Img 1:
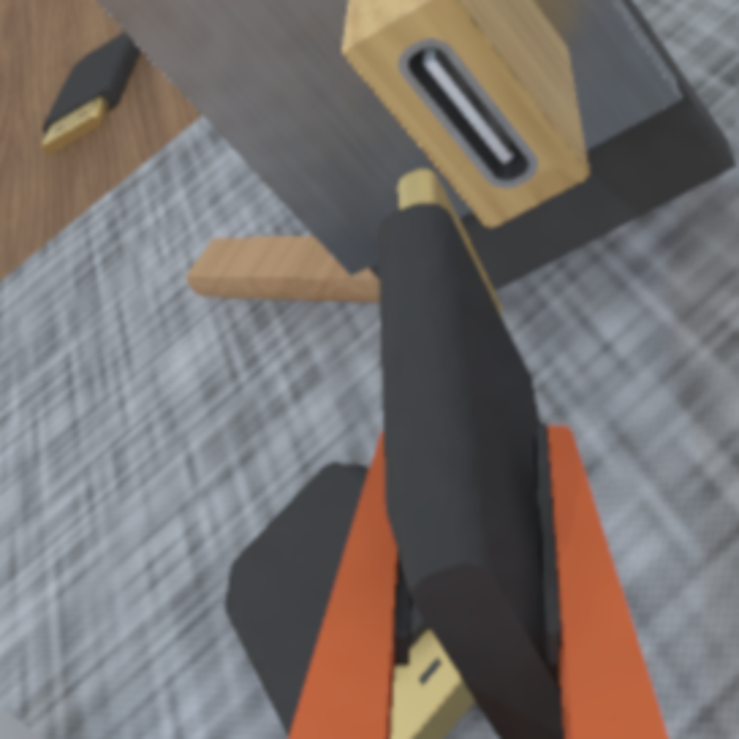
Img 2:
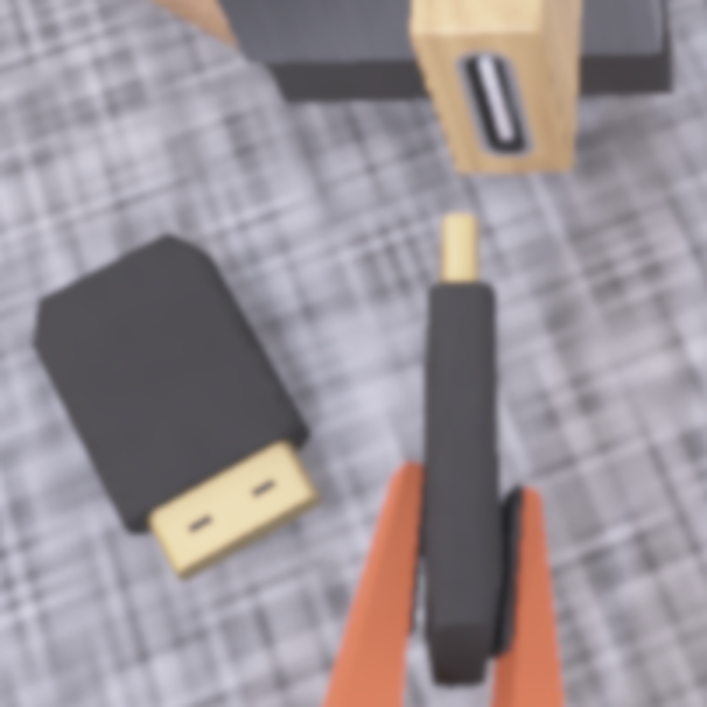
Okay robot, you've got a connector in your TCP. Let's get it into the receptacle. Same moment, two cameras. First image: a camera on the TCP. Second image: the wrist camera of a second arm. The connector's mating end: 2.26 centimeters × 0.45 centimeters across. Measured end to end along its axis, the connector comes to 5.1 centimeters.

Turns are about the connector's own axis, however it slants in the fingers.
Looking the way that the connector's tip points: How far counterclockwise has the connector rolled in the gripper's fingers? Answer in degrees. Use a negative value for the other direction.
21

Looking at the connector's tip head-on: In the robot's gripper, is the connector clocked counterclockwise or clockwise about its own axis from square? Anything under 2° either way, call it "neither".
clockwise

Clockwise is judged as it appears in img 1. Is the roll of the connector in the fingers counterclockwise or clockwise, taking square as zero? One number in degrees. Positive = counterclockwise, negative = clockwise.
21

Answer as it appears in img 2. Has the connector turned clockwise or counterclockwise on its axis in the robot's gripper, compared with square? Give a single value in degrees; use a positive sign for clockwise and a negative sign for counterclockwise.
-21
